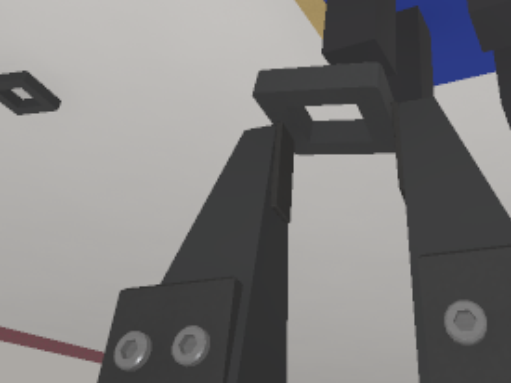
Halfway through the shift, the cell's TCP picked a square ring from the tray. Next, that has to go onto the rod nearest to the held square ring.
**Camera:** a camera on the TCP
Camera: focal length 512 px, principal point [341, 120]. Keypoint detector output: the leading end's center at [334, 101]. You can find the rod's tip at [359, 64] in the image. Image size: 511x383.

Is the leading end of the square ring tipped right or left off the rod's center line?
right
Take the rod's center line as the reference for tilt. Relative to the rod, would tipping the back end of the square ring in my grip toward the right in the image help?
Yes
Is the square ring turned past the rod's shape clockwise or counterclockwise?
clockwise
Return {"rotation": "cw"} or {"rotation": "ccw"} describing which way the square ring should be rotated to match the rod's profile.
{"rotation": "ccw"}
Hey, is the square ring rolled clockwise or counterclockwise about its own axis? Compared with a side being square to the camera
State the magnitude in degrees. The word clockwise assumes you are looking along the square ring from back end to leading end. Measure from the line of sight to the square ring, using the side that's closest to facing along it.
22 degrees counterclockwise
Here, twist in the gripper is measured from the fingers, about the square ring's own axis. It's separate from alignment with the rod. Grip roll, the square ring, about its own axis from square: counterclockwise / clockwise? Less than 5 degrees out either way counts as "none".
none
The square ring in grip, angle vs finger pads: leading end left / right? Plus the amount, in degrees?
9 degrees right
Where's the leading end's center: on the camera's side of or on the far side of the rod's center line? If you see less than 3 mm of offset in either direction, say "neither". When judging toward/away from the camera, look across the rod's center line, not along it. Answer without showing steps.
neither
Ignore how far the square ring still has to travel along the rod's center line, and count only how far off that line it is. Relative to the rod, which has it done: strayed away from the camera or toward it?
away
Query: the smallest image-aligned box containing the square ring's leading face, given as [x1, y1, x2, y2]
[256, 60, 404, 133]
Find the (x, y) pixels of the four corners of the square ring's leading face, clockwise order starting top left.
[256, 69], [380, 60], [404, 130], [299, 133]
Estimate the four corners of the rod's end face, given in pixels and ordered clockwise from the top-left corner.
[321, 53], [375, 38], [396, 74], [345, 87]
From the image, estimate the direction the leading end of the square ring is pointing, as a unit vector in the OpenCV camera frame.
[0.13, -0.85, 0.51]
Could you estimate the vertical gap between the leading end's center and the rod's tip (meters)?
0.0079
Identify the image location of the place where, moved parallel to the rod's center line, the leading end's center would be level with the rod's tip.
[337, 66]
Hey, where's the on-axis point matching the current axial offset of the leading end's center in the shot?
[358, 99]
